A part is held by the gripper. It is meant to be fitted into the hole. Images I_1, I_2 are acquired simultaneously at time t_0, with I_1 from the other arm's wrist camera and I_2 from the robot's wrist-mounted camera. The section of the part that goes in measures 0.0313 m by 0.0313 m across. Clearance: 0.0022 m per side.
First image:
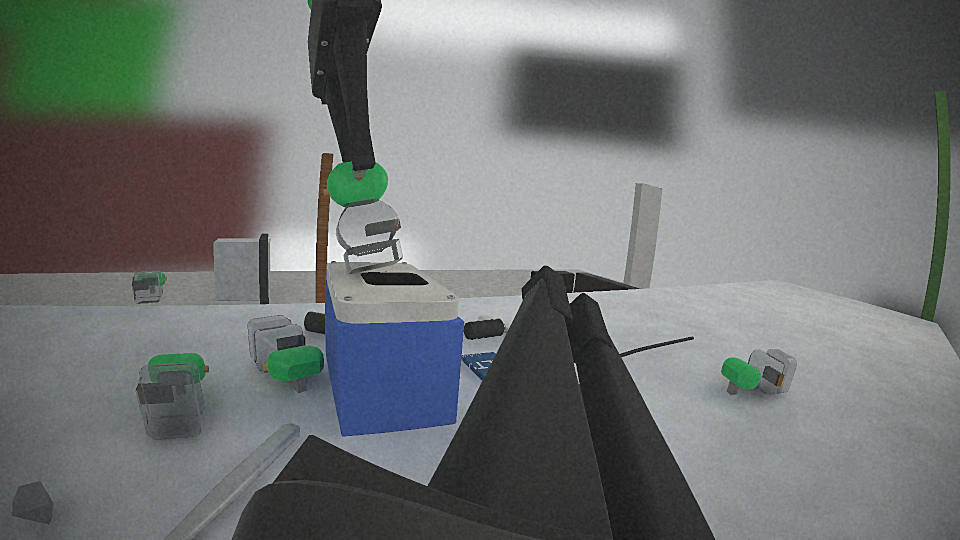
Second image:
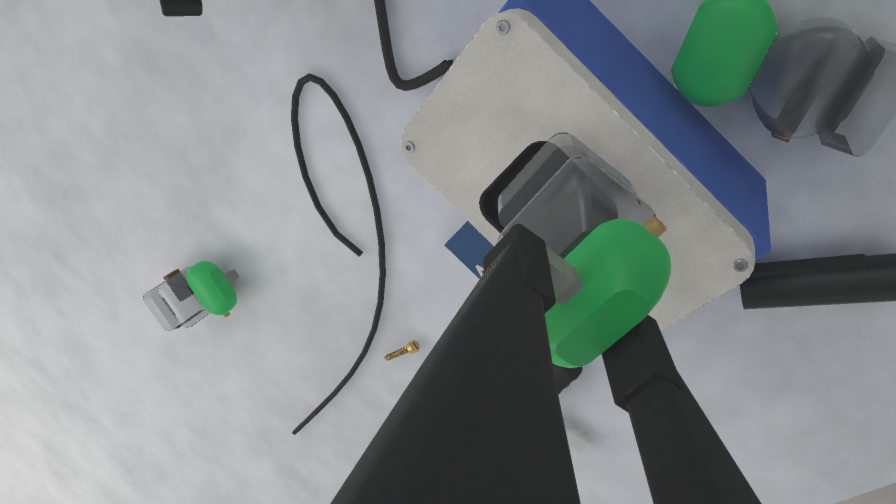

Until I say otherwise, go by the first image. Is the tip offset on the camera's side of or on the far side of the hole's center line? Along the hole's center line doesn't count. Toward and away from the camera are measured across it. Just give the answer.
Camera's side
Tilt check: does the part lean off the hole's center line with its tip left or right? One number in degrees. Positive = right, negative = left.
15
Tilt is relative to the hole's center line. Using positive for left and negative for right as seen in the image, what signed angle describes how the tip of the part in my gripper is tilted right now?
-15°
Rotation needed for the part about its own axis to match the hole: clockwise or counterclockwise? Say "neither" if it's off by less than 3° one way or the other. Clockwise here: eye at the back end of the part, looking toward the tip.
neither
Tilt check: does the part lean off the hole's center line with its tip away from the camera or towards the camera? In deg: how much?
Towards, 15°
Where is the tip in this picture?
(374, 266)
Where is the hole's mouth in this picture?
(393, 278)
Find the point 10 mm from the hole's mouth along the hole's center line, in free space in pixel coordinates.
(394, 262)
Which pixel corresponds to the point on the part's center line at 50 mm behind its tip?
(358, 187)
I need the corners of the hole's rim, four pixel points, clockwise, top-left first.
(360, 272), (413, 272), (430, 284), (369, 285)
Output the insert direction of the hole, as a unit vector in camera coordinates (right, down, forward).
[-0.09, 0.98, 0.18]
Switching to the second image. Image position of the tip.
(563, 193)
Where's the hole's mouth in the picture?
(545, 210)
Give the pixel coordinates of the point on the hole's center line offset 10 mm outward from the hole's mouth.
(536, 222)
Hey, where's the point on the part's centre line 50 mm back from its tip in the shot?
(589, 287)
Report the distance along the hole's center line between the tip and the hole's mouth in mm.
7.1 mm
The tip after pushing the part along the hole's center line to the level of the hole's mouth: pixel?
(569, 185)
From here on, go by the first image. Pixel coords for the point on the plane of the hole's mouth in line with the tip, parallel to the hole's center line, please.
(373, 278)
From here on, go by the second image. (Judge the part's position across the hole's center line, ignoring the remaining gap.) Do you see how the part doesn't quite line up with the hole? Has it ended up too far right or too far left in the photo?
It's ended up too far right.
